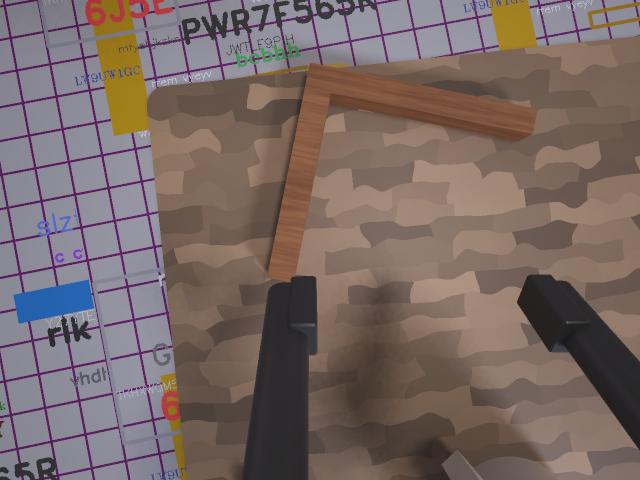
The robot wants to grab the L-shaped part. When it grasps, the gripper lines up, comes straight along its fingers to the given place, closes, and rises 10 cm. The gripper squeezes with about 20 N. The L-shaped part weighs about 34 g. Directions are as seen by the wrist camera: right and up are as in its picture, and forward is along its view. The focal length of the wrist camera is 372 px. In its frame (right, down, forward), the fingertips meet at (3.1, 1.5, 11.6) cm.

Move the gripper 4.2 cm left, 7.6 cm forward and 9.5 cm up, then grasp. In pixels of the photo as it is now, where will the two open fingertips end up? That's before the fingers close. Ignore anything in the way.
(236, 85) and (360, 86)

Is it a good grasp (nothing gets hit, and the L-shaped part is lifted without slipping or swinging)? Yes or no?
No

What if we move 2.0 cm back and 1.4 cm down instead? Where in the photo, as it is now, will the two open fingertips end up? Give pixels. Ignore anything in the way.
(315, 355) and (563, 352)

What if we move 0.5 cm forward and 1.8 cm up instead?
(316, 231) and (513, 230)

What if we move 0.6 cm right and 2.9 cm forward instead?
(333, 280) and (496, 279)

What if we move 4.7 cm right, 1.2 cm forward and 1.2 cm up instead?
(453, 249) and (637, 248)

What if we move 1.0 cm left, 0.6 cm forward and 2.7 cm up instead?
(287, 205) and (482, 204)

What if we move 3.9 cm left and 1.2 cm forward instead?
(201, 285) and (387, 284)

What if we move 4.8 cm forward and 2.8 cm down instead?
(317, 340) and (462, 338)

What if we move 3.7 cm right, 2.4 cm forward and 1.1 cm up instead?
(417, 252) and (585, 251)
